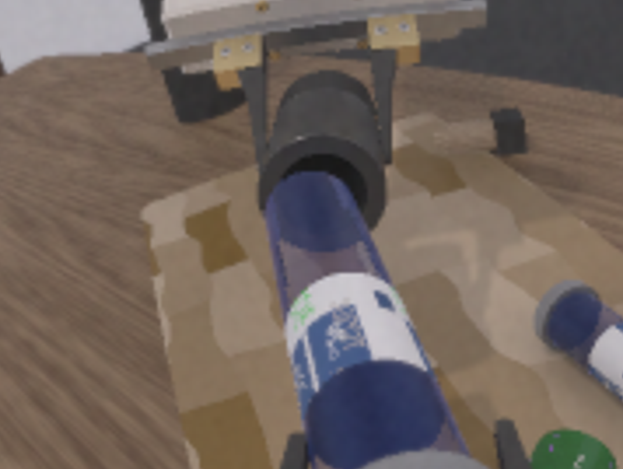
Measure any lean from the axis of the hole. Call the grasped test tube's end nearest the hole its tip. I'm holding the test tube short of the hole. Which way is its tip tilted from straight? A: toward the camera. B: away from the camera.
B

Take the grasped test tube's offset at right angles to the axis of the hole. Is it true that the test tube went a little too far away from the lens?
No

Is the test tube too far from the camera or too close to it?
Too close to the camera, by 5.4 mm.

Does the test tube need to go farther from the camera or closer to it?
Farther from the camera, by 5.4 mm.

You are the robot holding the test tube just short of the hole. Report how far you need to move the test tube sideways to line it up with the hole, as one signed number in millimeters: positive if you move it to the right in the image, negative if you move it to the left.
+3.0 mm

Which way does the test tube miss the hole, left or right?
left

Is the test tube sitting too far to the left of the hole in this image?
Yes

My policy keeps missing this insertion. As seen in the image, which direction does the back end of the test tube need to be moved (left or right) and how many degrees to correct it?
Left, 8 degrees

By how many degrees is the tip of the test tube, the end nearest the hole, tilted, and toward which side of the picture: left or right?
8° to the left

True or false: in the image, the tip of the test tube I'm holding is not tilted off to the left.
False
